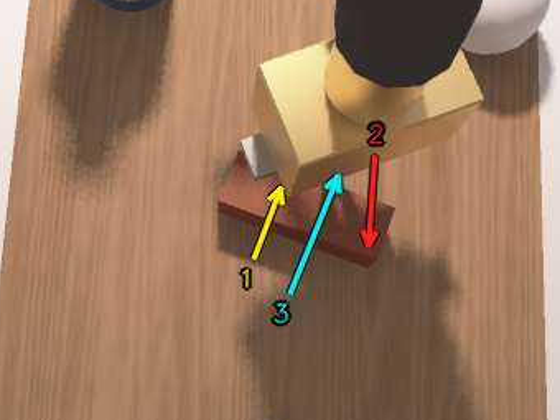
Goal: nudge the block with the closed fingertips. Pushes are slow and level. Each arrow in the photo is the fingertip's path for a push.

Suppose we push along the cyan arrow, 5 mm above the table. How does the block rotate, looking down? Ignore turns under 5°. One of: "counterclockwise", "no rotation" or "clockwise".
counterclockwise
